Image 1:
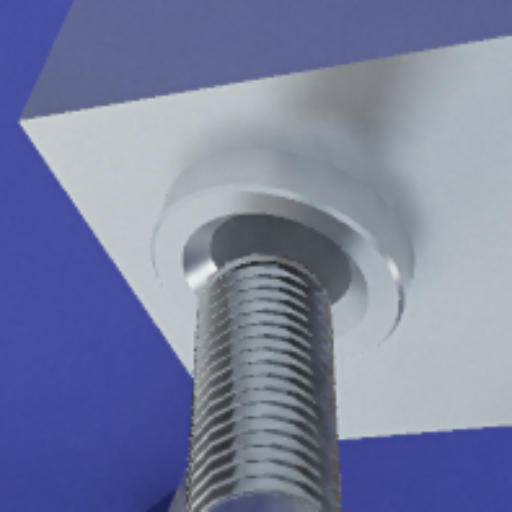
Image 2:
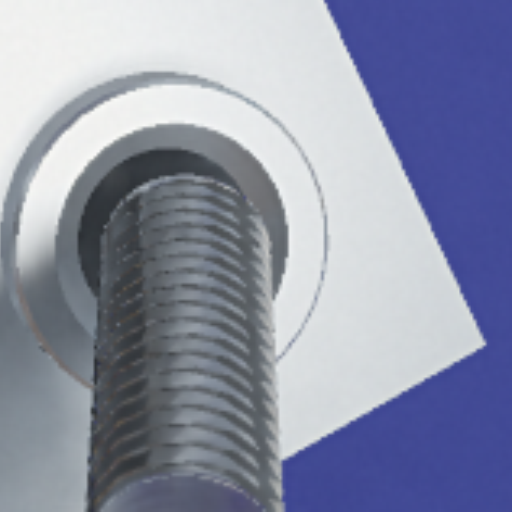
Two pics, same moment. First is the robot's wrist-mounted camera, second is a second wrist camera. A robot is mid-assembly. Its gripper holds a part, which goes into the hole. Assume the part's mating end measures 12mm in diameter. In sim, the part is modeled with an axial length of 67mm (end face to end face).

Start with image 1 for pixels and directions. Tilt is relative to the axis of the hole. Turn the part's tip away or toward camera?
toward
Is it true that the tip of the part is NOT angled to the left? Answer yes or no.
no
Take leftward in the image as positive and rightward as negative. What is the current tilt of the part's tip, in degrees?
8.8°
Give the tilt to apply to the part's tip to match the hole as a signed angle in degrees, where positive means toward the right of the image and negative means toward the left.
+8.8°
